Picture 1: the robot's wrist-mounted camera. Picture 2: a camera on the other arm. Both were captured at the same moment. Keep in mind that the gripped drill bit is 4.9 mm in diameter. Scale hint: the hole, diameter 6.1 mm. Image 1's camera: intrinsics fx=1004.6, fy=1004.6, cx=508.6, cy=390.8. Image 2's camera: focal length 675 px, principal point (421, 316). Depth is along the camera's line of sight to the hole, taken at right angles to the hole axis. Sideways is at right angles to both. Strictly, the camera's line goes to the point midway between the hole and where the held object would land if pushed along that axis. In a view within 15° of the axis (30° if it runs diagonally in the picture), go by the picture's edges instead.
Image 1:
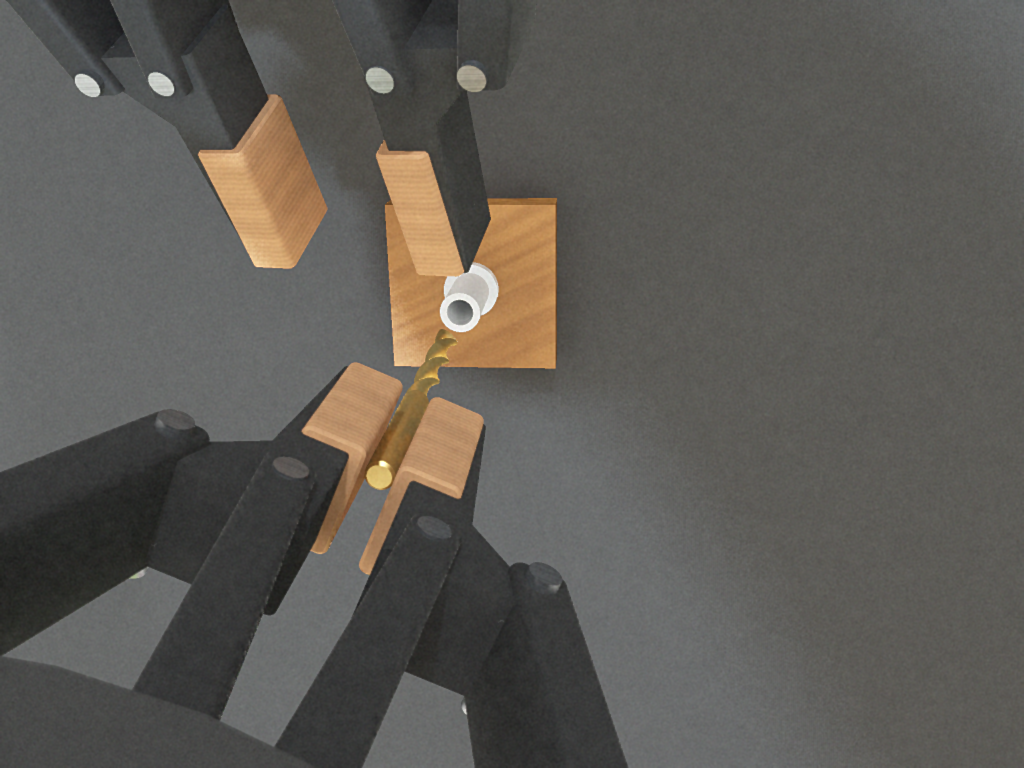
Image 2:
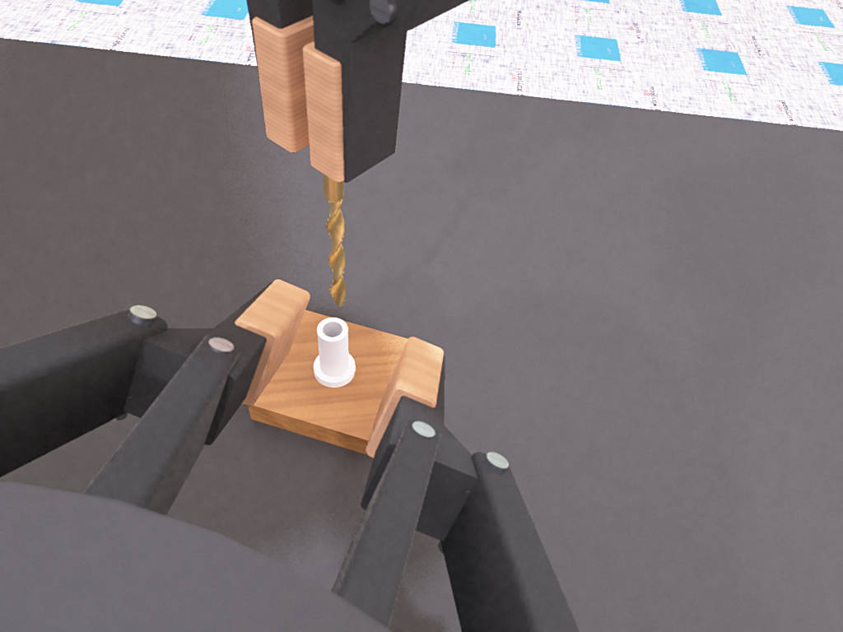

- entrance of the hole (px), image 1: (460, 312)
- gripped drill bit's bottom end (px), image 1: (448, 337)
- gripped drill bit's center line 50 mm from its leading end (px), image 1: (404, 425)
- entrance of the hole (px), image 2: (332, 329)
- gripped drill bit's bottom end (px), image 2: (338, 300)
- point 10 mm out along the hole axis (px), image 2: (331, 307)
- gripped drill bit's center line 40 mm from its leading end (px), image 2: (333, 192)
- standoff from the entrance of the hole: 10.9 mm
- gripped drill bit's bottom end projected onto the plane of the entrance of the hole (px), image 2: (339, 324)
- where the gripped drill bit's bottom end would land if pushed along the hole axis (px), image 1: (455, 322)

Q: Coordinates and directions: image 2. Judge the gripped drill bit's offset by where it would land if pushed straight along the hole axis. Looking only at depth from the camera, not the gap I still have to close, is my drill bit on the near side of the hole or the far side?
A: It's on the far side.

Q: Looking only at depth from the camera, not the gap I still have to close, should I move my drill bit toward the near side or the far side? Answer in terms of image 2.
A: Toward the near side.
